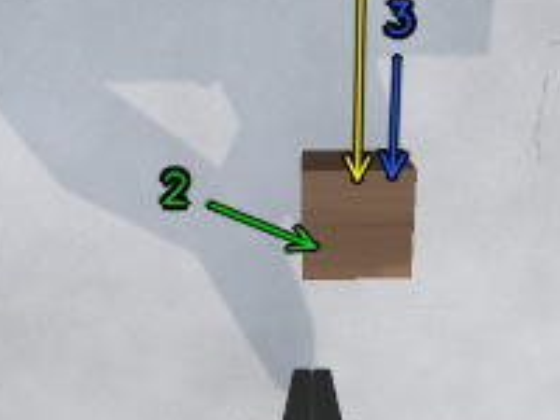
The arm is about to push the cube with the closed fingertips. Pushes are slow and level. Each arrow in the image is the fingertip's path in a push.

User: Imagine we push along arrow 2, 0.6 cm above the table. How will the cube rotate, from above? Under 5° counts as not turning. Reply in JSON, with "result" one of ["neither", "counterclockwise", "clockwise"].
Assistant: {"result": "counterclockwise"}
